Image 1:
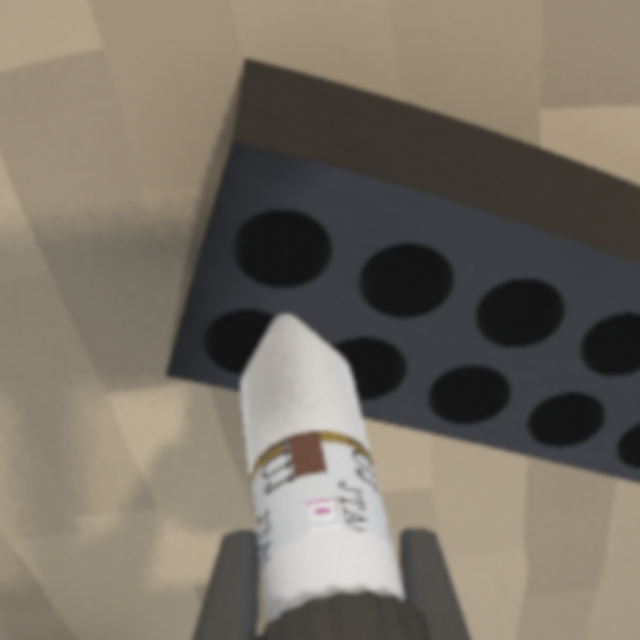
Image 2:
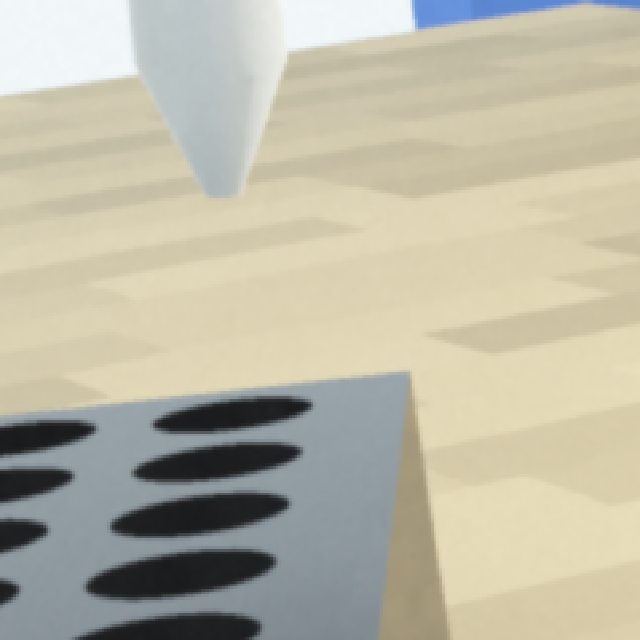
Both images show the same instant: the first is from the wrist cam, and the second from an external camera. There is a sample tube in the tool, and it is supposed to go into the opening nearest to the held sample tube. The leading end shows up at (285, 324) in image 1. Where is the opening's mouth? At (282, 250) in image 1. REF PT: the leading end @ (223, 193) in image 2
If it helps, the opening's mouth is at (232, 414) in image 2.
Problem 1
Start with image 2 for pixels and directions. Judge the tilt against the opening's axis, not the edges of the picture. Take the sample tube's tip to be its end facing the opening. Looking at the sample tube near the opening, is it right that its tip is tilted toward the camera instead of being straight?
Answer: No
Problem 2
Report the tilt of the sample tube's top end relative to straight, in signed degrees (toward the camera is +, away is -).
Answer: +7°
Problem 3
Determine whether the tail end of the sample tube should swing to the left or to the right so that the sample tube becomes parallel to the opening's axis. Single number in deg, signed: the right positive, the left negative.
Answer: -4
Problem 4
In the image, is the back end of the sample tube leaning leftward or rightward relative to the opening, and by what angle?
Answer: Rightward, 4°
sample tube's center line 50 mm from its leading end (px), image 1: (325, 548)
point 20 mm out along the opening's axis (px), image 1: (279, 312)
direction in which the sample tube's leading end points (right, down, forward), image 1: [-0.14, -0.77, 0.62]
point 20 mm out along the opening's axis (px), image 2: (205, 254)
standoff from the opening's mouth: 27.1 mm
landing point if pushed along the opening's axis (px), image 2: (259, 412)
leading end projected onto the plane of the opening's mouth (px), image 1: (288, 237)
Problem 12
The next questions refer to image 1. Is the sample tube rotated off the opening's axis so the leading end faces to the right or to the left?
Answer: left
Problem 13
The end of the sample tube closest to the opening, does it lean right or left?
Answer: It leans left.
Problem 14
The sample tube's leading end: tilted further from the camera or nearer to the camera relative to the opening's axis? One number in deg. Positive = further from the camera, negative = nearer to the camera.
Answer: +3
